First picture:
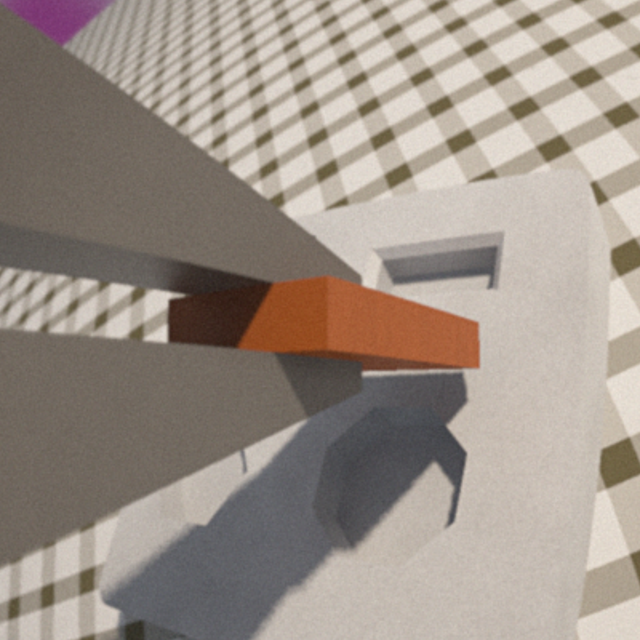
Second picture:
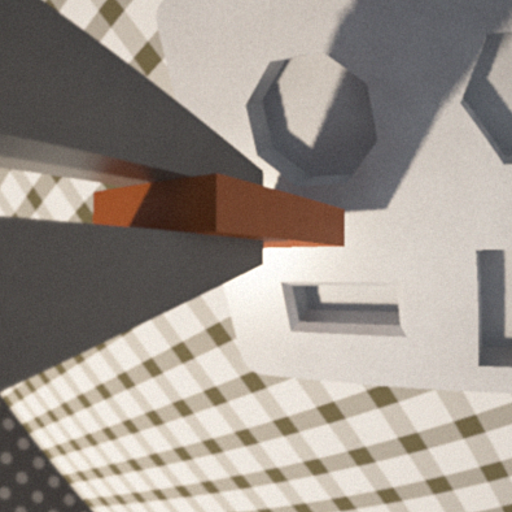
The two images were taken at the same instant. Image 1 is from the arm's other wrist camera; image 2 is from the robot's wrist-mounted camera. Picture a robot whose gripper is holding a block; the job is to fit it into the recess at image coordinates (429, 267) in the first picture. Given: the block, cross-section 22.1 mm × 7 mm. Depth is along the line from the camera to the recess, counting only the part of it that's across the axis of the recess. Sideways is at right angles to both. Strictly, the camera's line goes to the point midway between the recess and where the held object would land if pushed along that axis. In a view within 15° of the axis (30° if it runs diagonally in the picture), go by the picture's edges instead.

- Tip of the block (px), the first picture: (413, 348)
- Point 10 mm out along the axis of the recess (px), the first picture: (405, 235)
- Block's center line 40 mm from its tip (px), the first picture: (244, 321)
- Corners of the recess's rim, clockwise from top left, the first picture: (377, 255), (494, 239), (489, 283), (367, 295)
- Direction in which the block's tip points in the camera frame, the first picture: [0.57, 0.00, 0.82]
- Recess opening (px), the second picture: (342, 308)
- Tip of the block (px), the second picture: (292, 230)
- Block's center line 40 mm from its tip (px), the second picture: (152, 209)
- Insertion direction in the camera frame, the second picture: [0.50, -0.41, 0.76]
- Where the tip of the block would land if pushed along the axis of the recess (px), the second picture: (307, 217)
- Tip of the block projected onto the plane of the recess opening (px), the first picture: (433, 370)
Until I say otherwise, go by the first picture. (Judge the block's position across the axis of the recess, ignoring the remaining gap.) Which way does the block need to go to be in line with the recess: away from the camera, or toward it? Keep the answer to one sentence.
It needs to go away from the camera.
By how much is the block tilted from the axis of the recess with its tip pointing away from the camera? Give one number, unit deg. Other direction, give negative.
20
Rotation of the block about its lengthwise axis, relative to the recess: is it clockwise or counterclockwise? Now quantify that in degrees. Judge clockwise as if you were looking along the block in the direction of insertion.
0°
